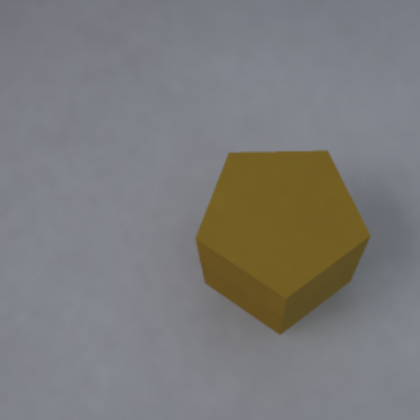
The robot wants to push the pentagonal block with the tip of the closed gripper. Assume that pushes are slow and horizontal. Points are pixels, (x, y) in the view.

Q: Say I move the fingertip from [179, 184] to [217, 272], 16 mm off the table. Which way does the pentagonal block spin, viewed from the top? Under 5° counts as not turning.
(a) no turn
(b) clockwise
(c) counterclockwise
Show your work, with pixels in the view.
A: In the view, it goes mostly down.
The center of mass is at [278, 238].
The push's line passes left of the center of mass.
Pushing down, left of the center of mass, turns it counterclockwise.
Answer: c
